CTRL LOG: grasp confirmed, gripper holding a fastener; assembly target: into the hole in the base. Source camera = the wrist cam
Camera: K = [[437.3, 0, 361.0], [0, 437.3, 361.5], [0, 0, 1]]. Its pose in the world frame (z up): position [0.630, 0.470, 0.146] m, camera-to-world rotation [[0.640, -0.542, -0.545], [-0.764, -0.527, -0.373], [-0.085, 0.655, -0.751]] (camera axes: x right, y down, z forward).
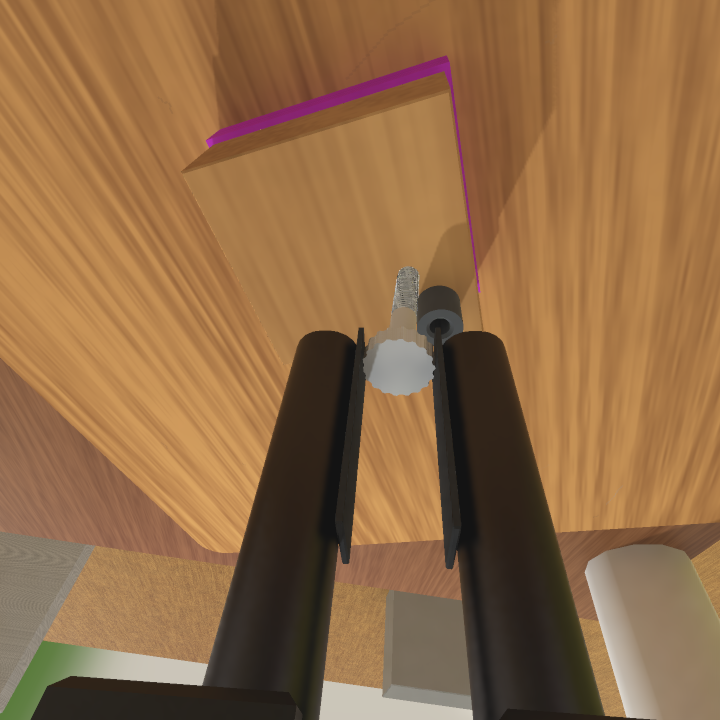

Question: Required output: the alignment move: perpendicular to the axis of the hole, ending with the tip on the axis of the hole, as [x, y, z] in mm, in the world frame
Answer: [-10.6, -22.0, 0.0]
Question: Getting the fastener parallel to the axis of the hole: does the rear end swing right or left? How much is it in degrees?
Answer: right, 3 degrees
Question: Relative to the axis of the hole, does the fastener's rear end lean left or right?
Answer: left
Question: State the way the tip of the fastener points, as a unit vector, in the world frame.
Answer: [0.00, -0.07, -1.00]
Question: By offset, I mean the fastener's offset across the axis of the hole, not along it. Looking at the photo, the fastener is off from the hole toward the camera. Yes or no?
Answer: Yes
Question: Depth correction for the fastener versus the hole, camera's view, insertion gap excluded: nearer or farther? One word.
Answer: farther
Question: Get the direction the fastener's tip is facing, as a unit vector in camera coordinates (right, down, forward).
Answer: [0.14, -0.62, 0.78]
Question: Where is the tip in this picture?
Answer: (408, 275)
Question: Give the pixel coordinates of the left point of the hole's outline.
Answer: (429, 329)
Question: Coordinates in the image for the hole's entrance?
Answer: (440, 328)
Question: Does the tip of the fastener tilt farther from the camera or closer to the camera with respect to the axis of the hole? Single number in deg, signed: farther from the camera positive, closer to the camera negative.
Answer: 3
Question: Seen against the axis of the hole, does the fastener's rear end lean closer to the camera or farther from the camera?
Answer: closer
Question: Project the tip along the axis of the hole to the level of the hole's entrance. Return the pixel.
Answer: (408, 252)
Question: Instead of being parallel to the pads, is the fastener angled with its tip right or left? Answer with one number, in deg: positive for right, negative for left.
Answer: 4
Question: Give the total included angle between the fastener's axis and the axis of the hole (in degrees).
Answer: 4 degrees
